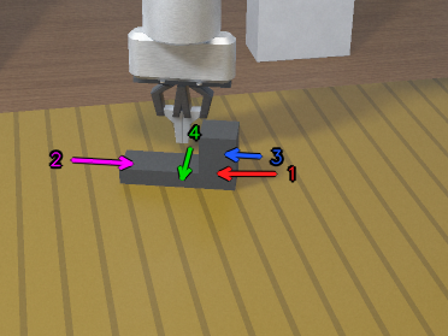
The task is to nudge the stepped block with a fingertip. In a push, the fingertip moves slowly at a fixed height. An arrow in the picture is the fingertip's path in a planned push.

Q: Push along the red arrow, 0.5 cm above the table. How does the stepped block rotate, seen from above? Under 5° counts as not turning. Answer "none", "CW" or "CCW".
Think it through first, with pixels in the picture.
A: The push goes from (274, 173) to (219, 173).
In the picture, it goes mostly left.
The center of mass is at (196, 160). Projected to the push's height, it's at (196, 173).
The push's line passes through the center of mass.
Pushing left, through the center of mass, slides it with almost no turn.
Answer: none
